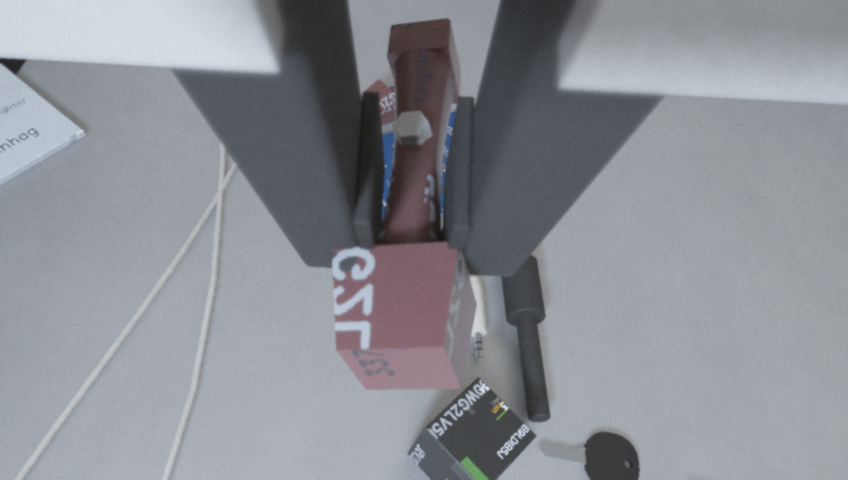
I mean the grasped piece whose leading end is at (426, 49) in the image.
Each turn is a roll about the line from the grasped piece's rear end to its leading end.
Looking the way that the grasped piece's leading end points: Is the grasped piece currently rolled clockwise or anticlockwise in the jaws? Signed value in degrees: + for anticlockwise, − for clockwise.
14
